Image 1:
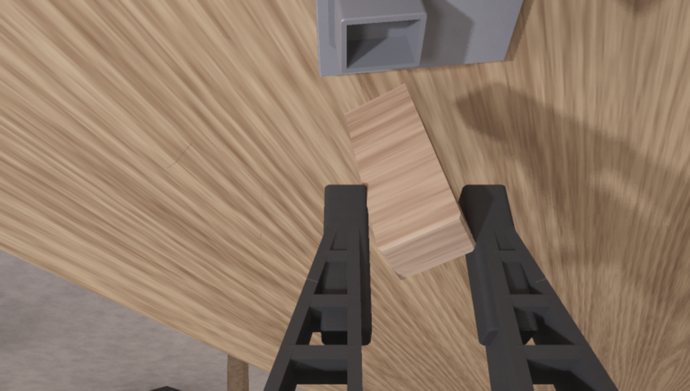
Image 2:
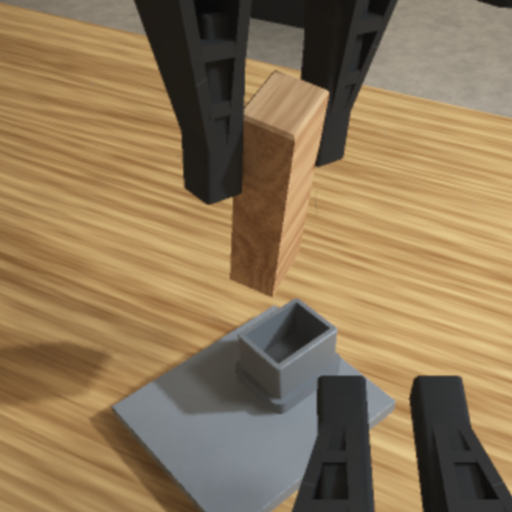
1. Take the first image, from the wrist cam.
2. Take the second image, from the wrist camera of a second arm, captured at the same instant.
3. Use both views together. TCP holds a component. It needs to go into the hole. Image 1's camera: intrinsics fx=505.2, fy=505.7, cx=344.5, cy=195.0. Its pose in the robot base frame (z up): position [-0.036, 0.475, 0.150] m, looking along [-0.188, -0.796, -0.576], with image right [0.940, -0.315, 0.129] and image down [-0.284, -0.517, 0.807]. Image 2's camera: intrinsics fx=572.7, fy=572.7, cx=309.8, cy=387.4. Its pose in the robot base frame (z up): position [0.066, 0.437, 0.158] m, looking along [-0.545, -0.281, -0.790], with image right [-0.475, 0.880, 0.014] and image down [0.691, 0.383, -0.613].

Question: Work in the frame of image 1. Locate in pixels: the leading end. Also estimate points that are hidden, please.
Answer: (383, 114)
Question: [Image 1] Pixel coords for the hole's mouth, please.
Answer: (382, 44)
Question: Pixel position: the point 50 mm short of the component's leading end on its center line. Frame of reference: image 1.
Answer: (424, 234)
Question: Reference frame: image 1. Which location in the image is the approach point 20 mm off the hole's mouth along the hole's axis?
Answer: (394, 90)
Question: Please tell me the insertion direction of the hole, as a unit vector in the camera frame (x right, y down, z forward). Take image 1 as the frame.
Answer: [-0.13, -0.81, 0.58]
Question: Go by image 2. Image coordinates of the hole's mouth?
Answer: (287, 331)
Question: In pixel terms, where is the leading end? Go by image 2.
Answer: (265, 267)
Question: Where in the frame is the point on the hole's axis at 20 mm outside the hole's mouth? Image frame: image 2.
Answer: (286, 283)
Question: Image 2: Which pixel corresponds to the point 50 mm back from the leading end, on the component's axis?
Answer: (282, 121)
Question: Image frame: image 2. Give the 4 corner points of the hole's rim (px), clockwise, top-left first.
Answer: (244, 334), (296, 301), (330, 328), (278, 364)
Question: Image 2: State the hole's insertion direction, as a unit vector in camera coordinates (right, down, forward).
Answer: [-0.01, 0.61, 0.79]
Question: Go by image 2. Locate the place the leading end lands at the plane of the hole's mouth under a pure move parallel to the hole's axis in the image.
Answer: (267, 308)
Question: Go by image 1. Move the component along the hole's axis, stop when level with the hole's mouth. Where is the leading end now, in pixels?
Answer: (374, 76)
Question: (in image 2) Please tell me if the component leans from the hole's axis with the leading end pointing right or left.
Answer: Left
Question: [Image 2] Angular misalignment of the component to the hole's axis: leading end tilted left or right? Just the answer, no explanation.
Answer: Left
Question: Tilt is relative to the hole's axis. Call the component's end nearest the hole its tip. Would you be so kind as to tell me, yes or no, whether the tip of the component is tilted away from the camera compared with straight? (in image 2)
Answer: Yes
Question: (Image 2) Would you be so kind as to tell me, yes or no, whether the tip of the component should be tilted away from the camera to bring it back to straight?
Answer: No
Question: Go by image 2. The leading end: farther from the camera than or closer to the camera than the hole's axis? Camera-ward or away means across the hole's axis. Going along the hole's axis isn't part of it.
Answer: Farther
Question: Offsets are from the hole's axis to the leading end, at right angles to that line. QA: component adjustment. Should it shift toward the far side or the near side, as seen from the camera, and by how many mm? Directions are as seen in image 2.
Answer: Near side, 10.7 mm
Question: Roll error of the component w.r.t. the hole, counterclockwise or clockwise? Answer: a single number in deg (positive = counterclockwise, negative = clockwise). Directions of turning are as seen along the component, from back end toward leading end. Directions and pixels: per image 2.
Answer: +25
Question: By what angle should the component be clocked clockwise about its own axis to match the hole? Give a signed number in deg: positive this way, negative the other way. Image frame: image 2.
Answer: +25
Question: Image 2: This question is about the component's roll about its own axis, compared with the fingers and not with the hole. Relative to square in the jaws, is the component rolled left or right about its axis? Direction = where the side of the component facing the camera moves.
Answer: Right
